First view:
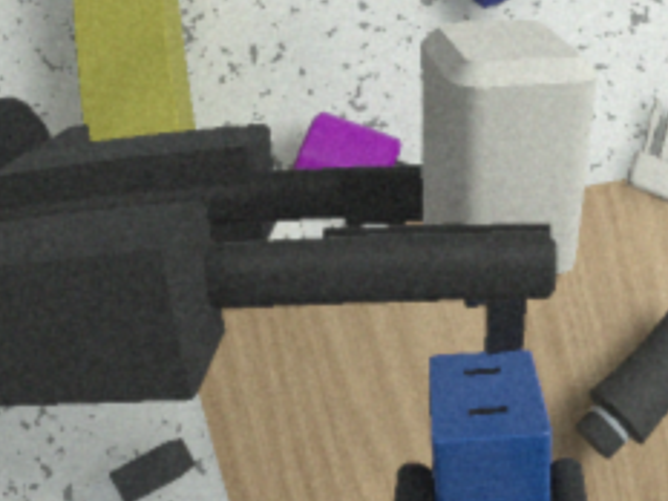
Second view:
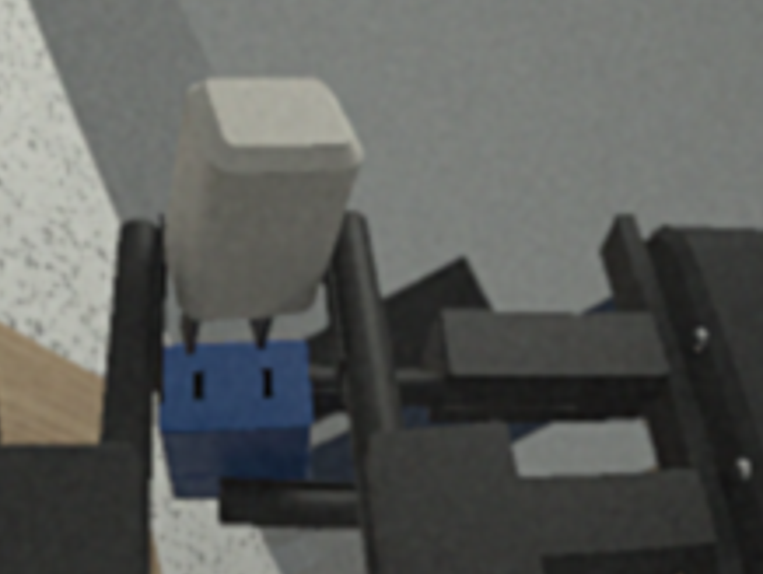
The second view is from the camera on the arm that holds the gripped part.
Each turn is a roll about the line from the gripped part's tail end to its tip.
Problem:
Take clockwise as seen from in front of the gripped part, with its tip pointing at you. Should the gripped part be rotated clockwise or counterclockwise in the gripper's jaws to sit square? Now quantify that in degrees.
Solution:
12° counterclockwise
